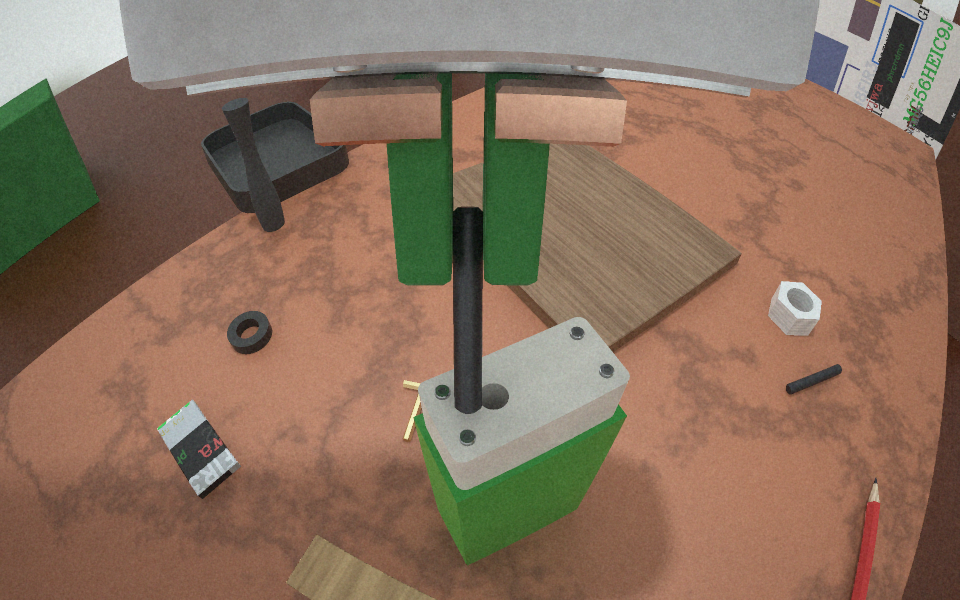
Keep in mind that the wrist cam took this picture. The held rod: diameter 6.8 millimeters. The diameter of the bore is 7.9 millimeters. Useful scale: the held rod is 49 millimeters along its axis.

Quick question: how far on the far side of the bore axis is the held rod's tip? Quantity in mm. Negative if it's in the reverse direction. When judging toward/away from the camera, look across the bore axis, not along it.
-5

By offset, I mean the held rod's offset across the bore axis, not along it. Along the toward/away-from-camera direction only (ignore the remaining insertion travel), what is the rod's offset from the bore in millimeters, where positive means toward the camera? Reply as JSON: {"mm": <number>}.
{"mm": 5}

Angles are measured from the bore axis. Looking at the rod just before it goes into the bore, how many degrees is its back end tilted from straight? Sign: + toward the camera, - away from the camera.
-33.1°

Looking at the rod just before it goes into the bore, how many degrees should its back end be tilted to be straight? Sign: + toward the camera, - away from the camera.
+33.1°

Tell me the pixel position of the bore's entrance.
[493, 396]

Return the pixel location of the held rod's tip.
[468, 409]

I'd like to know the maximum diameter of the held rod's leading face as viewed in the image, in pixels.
19

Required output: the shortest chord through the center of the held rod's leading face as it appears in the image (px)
9

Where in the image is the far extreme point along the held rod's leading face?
[468, 405]

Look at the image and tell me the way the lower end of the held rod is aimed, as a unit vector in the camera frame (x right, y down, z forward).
[-0.01, 0.96, 0.26]

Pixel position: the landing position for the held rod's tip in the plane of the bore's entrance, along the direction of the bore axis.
[468, 412]

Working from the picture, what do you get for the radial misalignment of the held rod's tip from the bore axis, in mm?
8
